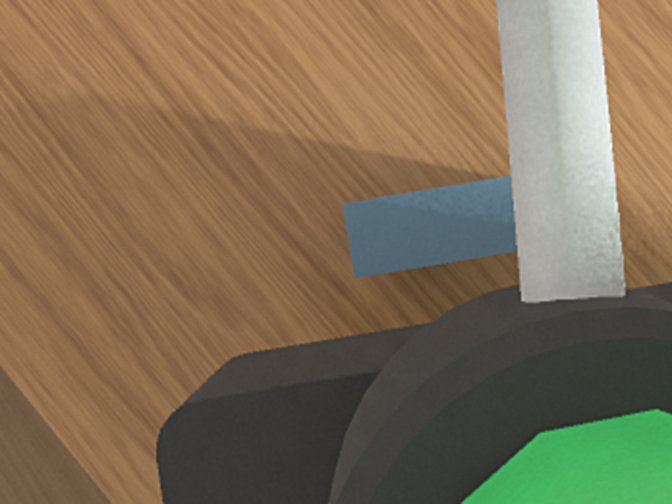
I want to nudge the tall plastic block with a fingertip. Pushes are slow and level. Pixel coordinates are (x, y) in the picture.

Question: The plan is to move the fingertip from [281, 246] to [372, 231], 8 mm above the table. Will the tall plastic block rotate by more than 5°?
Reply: No
